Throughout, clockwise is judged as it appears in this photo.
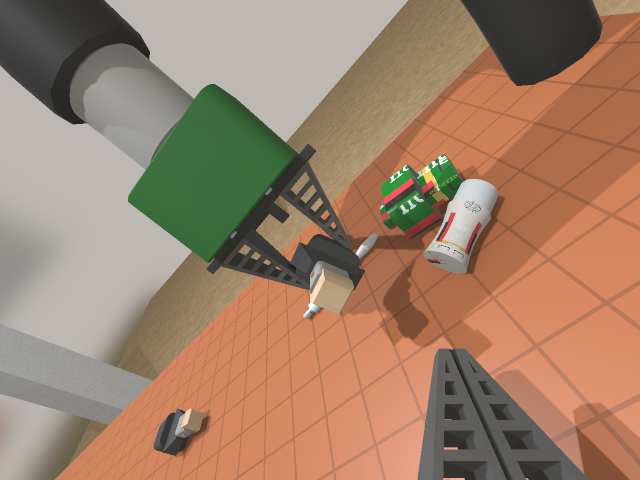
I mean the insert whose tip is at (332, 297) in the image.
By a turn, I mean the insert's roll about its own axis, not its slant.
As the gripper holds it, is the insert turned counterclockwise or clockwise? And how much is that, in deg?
counterclockwise, 16°
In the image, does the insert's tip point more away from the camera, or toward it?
toward
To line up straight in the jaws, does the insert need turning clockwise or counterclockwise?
clockwise
